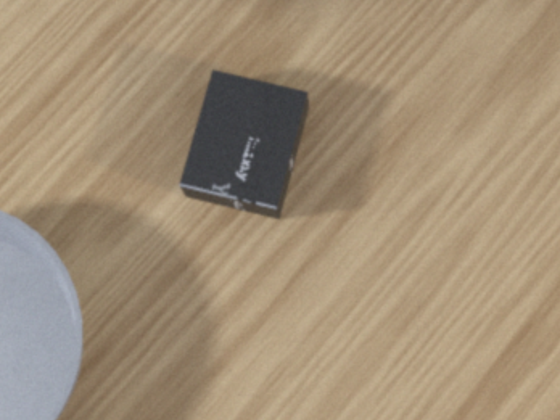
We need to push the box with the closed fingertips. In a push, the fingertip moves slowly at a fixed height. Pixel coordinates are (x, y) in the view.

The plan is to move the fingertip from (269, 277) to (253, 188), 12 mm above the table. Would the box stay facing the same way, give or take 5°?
Yes.
